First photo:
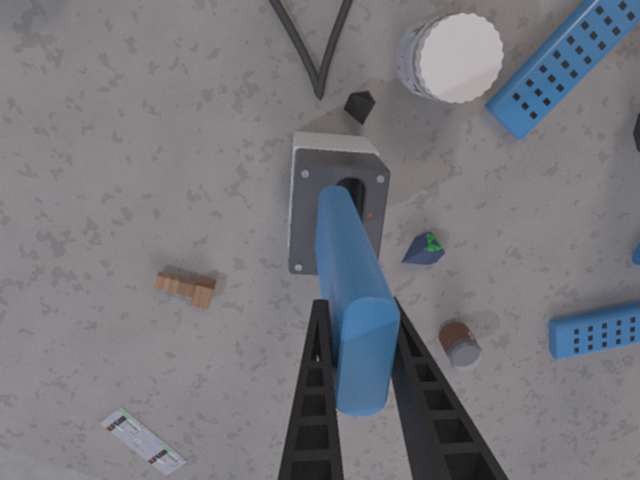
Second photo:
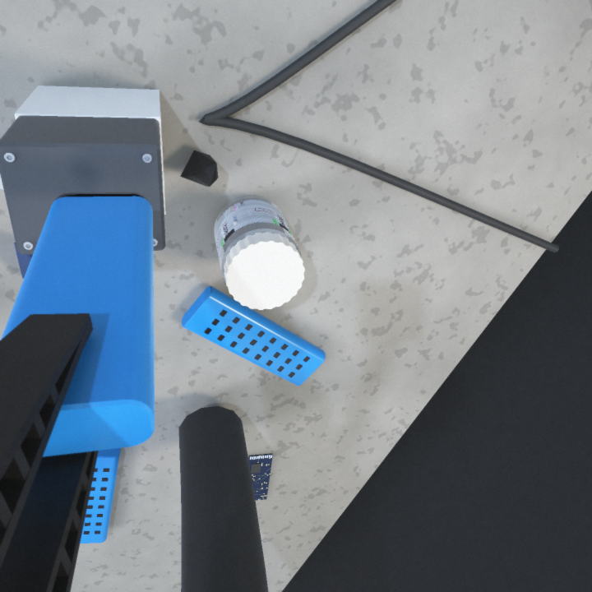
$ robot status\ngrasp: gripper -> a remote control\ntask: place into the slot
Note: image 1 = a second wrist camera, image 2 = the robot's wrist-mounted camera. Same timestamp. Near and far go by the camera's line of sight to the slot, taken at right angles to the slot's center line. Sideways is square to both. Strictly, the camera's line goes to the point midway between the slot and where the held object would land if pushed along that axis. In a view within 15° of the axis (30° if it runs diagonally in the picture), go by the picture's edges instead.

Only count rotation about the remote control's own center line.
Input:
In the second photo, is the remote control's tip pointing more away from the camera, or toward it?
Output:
away
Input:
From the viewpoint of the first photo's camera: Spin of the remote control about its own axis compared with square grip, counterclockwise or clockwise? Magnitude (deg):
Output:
5° clockwise
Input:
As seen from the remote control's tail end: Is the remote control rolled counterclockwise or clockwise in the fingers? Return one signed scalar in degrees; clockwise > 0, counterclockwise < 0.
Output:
5
